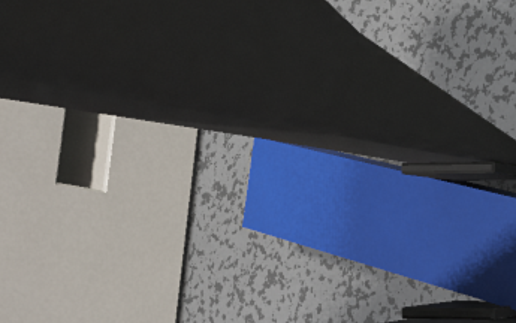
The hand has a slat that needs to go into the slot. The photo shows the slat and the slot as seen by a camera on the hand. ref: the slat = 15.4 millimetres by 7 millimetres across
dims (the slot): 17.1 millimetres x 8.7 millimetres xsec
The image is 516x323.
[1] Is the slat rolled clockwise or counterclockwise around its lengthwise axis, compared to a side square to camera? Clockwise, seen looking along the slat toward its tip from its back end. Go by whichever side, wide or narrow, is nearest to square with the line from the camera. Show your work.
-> Across its tip, its midline runs from (259, 226) to (271, 138)
Square to the camera, that would run from (252, 226) to (277, 139)
So it's rolled about 10° counterclockwise
So: Counterclockwise
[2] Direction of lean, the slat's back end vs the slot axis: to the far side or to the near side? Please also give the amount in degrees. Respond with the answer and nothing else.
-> Near side, 3°
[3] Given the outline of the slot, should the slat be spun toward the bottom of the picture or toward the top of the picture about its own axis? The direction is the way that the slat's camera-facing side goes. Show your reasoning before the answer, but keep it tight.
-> Across its tip, its midline runs from (259, 226) to (271, 138)
Matched to the slot, that would run from (254, 226) to (275, 138)
So it's rolled about 7° toward the bottom of the picture
So: Up
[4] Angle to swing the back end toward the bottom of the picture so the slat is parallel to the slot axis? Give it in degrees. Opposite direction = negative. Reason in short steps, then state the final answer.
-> Tip at (265, 182)
50 mm back along its center line: (484, 241)
If it were straight, that would be at (495, 174)
The difference has a component of 65.4 px toward the bottom of the picture
At about 6.77 px/mm, that's 65.4 / 6.77 = 9.7 mm
Its back end leans asin(9.7 / 50) = 11° that way, so its tip points toward the top of the picture
So: -11
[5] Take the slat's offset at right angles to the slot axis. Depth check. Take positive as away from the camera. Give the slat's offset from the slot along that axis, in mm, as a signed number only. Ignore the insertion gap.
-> +6.5
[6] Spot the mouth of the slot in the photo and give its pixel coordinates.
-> (87, 140)
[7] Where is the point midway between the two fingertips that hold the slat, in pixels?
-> (495, 240)
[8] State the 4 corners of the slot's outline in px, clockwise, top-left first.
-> (70, 88), (115, 100), (104, 190), (58, 182)
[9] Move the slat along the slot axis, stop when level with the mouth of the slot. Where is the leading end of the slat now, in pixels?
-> (125, 187)
